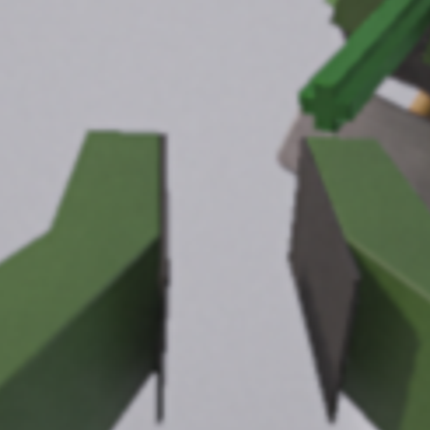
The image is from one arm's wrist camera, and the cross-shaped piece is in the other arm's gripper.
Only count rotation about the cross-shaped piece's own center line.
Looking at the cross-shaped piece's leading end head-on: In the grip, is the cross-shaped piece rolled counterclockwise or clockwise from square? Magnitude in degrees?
Counterclockwise, 14.5°
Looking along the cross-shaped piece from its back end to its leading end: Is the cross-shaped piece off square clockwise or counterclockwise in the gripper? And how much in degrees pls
Clockwise, 14.5°
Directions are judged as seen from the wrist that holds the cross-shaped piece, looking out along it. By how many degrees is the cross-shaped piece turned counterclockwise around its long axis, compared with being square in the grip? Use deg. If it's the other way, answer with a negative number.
-14.5
